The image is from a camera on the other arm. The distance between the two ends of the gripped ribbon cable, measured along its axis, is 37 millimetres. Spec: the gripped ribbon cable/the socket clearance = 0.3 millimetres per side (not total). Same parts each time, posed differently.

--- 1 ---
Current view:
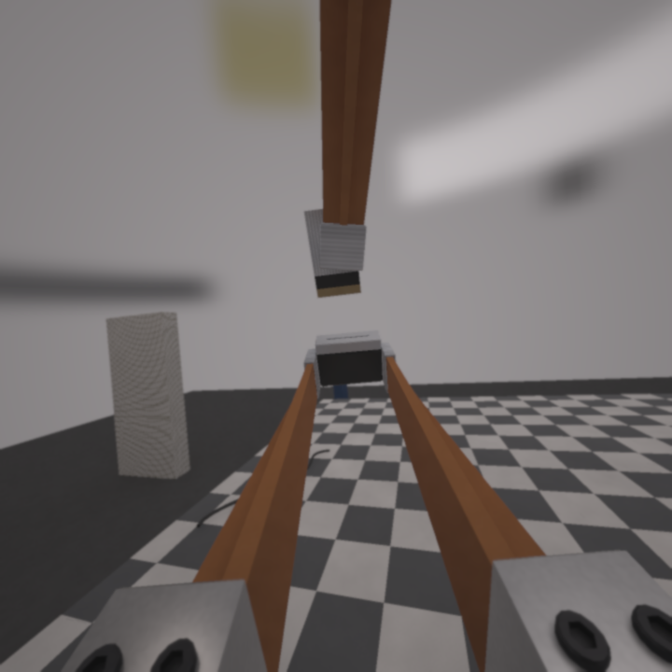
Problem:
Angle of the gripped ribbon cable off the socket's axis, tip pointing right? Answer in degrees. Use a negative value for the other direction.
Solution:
2
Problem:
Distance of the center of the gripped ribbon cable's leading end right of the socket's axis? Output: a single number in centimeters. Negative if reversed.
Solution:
-0.2
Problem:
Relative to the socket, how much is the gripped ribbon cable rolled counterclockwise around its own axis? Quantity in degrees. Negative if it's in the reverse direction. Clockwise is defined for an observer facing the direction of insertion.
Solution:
-1
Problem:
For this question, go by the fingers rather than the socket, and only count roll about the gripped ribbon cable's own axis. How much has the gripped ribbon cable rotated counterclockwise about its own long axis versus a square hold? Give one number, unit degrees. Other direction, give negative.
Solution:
-1
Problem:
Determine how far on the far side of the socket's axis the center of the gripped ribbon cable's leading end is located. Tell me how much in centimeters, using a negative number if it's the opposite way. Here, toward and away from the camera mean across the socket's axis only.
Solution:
0.0
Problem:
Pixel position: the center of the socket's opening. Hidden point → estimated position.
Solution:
(347, 337)
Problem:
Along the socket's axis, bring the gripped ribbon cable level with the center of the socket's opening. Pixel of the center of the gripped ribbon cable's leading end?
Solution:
(343, 337)
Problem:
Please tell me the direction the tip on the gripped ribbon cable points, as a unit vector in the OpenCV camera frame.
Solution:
[0.12, 0.92, 0.38]

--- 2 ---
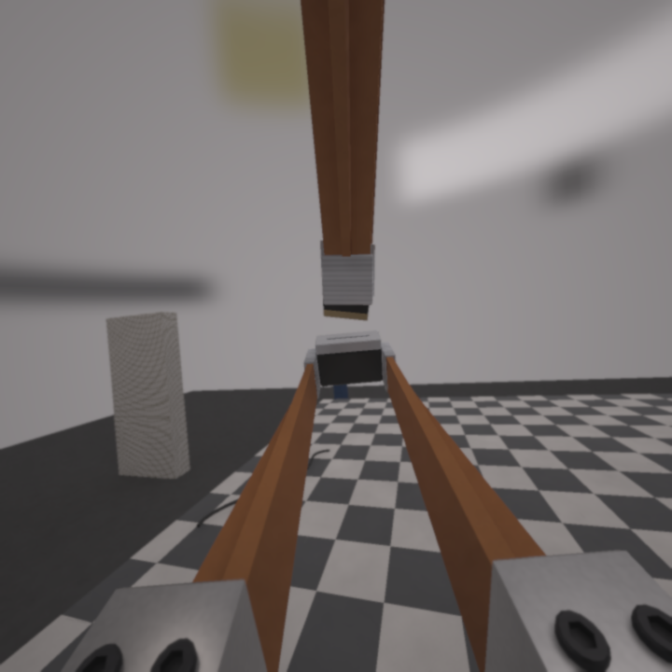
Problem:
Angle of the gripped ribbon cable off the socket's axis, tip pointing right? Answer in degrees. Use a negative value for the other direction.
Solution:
-5
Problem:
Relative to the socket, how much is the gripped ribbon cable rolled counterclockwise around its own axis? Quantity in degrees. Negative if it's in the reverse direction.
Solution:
-10
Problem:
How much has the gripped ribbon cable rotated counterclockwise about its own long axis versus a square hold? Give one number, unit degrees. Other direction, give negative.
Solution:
2
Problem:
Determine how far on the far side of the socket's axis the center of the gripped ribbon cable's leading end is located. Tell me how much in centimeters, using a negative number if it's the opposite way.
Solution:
-0.5
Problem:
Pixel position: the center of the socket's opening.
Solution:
(347, 337)
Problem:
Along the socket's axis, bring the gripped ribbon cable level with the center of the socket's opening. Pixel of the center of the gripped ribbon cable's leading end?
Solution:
(347, 341)
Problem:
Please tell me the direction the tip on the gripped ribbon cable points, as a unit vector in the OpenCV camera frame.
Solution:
[-0.01, 0.71, 0.71]

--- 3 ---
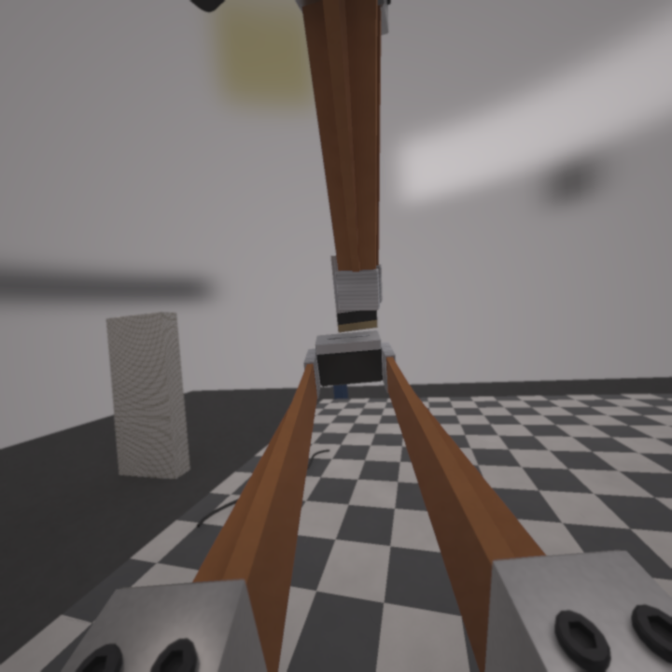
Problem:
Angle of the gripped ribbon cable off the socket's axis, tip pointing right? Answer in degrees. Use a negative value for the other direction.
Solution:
0
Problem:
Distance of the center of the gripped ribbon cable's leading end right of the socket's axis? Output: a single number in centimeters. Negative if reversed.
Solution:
0.5
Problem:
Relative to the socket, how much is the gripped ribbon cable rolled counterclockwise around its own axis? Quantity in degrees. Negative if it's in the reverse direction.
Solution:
7
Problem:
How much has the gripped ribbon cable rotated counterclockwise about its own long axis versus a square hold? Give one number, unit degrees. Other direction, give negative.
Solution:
22
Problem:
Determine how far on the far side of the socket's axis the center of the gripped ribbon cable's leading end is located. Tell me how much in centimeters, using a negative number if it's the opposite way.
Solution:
0.4
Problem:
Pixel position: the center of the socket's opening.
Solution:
(347, 337)
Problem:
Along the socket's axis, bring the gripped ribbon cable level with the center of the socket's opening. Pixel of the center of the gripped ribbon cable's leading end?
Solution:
(358, 333)
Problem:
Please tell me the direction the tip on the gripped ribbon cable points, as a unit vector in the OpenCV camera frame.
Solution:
[0.09, 0.94, 0.34]

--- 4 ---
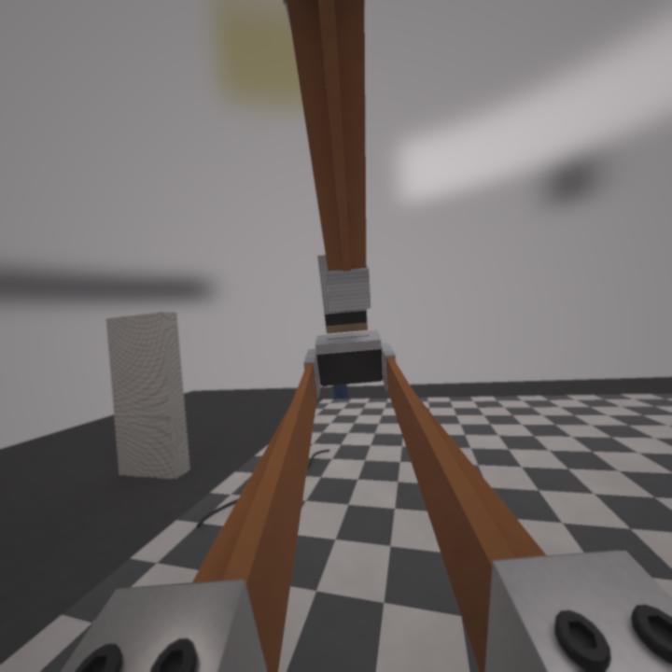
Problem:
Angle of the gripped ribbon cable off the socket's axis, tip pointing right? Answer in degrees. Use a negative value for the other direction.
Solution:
0
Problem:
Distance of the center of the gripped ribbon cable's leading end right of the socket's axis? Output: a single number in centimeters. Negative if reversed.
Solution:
0.0
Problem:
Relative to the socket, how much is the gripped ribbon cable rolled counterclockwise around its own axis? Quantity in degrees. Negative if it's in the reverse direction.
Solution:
0
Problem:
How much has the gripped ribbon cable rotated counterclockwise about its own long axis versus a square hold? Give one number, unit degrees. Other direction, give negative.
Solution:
0
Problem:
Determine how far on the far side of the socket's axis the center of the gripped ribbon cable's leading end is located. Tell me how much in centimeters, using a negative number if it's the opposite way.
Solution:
0.0
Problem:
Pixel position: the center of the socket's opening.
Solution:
(347, 337)
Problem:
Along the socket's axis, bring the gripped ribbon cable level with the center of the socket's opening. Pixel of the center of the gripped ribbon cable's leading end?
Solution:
(347, 337)
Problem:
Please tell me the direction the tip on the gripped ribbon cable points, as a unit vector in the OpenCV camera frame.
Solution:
[0.09, 0.92, 0.37]

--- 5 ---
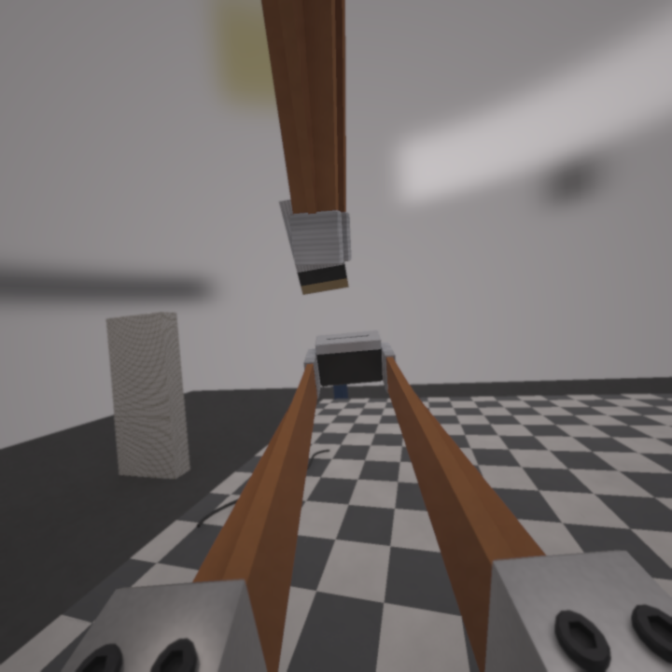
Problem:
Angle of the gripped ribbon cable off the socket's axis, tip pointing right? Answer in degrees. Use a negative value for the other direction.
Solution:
5
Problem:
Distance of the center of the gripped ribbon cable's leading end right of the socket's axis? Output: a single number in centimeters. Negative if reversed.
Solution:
-0.8
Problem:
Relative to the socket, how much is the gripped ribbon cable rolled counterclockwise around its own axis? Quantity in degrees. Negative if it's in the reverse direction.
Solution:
0
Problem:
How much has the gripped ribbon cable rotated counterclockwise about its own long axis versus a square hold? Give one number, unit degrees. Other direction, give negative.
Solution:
18
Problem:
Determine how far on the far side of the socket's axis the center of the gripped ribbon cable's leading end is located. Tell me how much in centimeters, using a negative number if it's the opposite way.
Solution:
-0.8
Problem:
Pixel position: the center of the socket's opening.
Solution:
(347, 337)
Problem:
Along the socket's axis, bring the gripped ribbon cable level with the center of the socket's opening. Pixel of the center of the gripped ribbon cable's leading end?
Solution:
(331, 345)
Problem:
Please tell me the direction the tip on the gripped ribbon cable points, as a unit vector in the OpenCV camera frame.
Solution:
[0.17, 0.86, 0.49]
